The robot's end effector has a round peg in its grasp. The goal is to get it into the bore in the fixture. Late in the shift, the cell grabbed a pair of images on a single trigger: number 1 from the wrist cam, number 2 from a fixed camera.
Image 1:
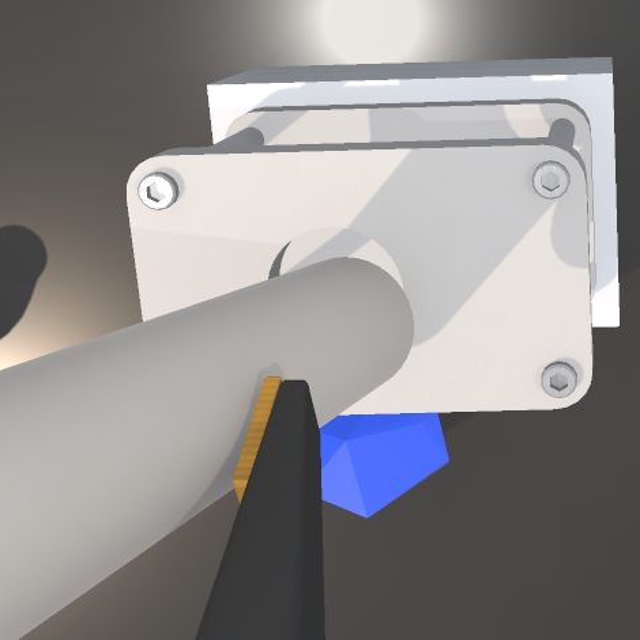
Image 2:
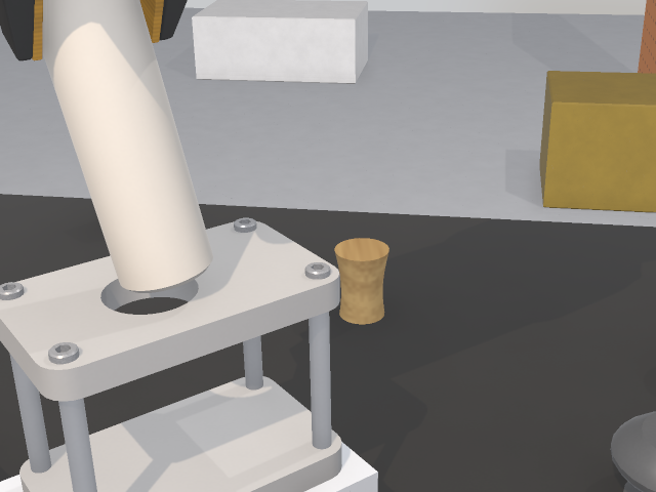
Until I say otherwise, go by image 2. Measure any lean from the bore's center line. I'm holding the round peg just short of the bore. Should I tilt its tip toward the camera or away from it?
Away from the camera.
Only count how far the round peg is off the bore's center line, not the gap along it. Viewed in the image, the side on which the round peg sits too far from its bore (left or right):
Right
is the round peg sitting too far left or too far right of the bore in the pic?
too far right
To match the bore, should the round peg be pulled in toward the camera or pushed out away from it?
Pushed out
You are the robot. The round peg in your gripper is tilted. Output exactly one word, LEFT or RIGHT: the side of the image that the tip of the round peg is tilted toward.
RIGHT
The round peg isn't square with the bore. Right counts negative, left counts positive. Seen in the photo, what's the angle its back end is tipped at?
11°
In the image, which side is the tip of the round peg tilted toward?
Right
